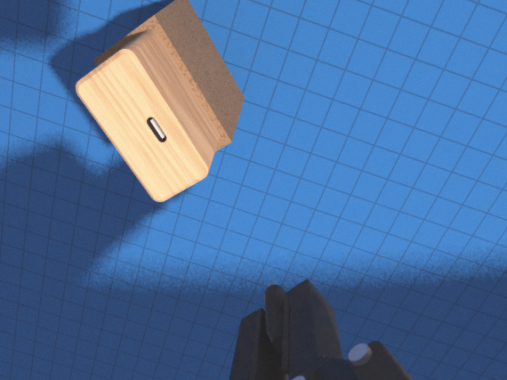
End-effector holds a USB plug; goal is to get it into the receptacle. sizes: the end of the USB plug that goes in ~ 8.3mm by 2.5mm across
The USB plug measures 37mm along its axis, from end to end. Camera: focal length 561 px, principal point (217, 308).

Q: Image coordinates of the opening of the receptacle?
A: (156, 129)
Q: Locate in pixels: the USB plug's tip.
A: (278, 289)
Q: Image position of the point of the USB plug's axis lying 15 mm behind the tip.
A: (281, 310)
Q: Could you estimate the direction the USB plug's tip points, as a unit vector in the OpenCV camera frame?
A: [0.05, -0.44, 0.90]
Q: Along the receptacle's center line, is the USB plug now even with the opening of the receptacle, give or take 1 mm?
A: no
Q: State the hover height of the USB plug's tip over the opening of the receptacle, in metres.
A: 0.025
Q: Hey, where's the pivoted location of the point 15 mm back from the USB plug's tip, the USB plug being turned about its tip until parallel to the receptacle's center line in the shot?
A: (277, 317)
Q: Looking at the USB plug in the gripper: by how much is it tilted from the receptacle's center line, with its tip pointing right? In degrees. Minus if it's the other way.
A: -1
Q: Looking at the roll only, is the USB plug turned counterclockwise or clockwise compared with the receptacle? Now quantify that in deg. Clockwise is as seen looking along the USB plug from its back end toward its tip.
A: 8° counterclockwise
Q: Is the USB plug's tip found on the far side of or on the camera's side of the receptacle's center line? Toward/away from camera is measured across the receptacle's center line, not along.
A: far side
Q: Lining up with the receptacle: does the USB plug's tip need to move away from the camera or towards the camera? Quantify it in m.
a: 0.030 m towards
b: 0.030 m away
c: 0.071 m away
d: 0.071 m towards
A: a
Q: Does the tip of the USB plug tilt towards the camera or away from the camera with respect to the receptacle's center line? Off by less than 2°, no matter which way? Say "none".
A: away
